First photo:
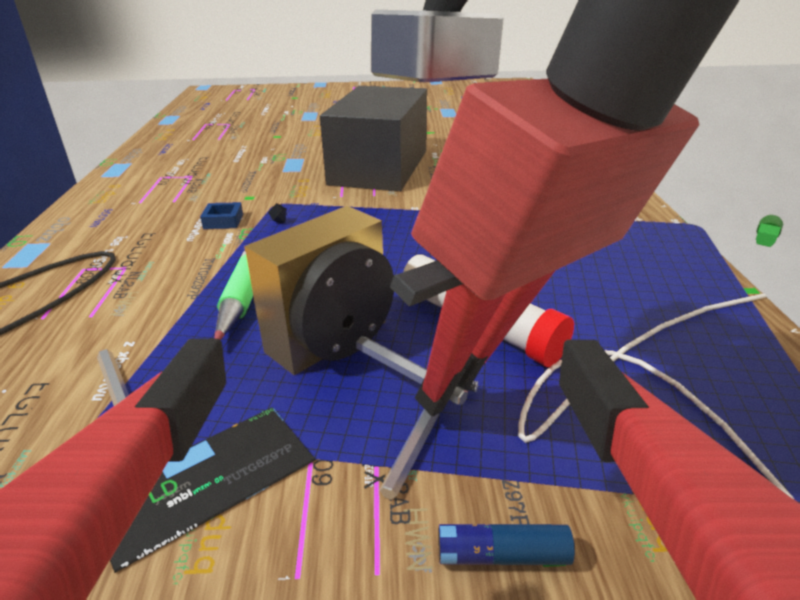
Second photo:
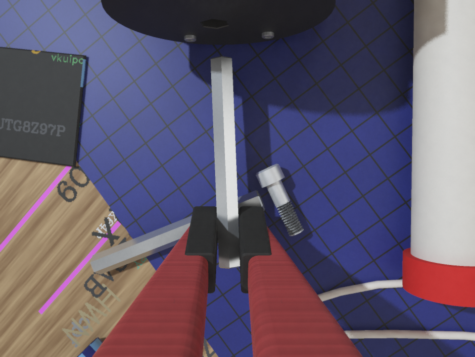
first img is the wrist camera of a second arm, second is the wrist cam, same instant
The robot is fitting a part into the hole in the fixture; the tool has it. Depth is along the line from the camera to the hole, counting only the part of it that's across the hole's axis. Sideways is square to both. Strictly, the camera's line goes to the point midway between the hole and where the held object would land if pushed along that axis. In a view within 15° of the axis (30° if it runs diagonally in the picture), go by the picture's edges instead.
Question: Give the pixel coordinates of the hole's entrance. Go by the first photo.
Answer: (348, 322)

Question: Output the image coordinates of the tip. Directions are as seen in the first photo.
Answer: (360, 342)

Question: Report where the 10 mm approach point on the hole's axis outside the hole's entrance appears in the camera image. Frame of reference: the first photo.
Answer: (360, 329)

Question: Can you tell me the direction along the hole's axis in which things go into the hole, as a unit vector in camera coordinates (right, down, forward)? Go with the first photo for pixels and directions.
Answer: [-0.71, -0.38, 0.60]

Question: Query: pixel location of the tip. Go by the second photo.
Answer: (221, 59)

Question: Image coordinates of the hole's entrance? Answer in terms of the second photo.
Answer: (214, 24)

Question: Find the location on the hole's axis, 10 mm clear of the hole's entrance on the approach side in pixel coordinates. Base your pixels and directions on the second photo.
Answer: (214, 56)

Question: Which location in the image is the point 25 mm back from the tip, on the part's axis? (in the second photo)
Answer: (224, 133)

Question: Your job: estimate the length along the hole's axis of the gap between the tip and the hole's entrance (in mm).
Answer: 8.5

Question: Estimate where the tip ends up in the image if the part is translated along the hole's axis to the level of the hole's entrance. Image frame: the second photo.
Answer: (221, 33)

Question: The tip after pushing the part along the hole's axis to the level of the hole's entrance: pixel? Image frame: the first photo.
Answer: (350, 335)

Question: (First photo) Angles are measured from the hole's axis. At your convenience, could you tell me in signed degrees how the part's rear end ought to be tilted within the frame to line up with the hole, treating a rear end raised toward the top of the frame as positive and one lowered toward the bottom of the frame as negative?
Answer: -3°

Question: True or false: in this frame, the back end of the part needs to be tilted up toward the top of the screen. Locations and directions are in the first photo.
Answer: False

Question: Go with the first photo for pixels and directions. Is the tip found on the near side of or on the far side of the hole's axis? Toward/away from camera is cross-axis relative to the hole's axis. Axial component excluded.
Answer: Far side

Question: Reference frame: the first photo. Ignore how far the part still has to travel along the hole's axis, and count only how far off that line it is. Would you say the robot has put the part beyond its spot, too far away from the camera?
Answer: Yes

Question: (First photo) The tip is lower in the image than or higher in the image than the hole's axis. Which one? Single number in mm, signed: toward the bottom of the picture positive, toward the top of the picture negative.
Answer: 5.8

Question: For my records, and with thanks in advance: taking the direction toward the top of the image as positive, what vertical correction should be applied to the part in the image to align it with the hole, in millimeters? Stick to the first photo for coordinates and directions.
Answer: +5.8 mm
